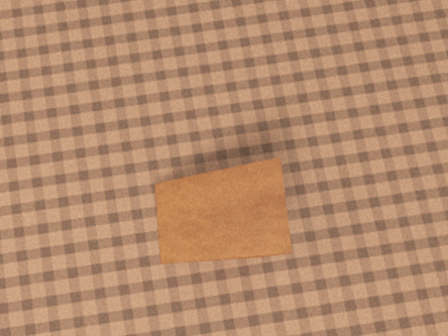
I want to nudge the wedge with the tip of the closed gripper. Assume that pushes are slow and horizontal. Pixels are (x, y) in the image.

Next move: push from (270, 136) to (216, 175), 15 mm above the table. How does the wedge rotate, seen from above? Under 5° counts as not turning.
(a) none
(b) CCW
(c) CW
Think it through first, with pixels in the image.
In the image, it goes mostly left.
The center of mass is at (228, 215).
The push's line passes above the center of mass.
Pushing left, above the center of mass, turns it counterclockwise.
Answer: b
